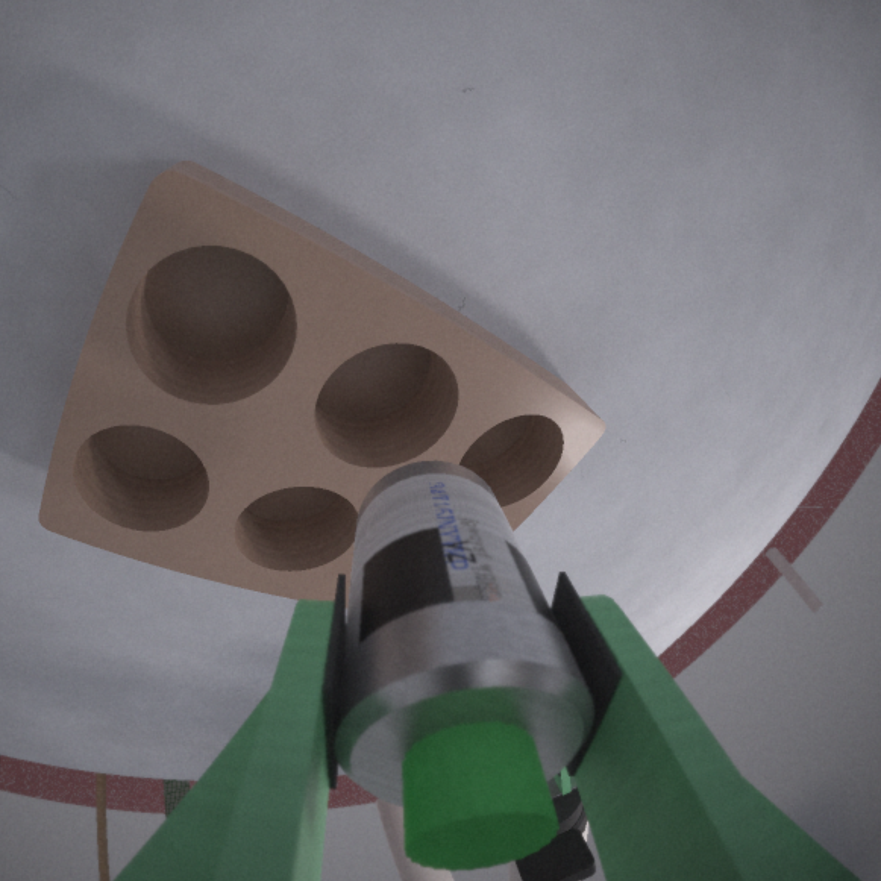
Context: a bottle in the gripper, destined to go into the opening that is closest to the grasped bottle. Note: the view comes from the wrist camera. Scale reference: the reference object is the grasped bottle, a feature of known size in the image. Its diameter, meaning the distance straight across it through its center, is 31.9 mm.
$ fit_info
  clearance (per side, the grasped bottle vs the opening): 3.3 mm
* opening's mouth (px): (388, 410)
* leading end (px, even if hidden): (428, 523)
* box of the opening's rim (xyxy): [315, 343, 458, 467]
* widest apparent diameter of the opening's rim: 149 px
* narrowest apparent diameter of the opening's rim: 118 px
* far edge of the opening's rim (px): (410, 459)
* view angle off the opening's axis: 38 deg
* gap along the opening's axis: 31 mm
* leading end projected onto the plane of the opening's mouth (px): (392, 440)
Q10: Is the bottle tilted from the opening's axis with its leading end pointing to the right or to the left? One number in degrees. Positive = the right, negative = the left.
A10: 6
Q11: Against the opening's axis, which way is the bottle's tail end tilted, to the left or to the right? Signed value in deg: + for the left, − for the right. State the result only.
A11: 6
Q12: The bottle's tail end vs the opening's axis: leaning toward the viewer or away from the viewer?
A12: toward
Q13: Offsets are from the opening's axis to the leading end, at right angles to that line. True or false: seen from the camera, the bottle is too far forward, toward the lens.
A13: False
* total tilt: 25 deg
